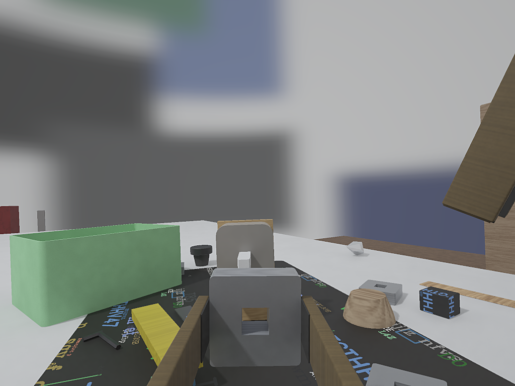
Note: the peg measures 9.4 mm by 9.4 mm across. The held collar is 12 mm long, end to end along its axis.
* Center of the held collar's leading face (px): (254, 308)
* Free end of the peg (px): (243, 264)
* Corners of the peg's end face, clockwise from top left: (238, 259), (248, 259), (249, 269), (238, 270)
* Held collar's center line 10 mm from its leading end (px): (255, 319)
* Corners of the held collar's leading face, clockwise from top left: (213, 268), (296, 267), (295, 348), (213, 349)
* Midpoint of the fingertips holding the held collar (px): (255, 315)
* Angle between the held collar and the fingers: 2 degrees
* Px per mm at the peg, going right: 1.3
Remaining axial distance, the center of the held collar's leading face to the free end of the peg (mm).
Can't tell exactly from nearly end-on: probably 79 to 101 mm. A look from the side would help.
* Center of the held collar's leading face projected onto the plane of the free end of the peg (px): (254, 264)
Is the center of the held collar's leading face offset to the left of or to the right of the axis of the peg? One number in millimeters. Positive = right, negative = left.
8.1
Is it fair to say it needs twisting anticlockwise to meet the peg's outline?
Yes
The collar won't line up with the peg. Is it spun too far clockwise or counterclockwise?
It's spun 2° too far clockwise.
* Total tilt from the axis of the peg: 2 degrees
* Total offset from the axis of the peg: 8.1 mm
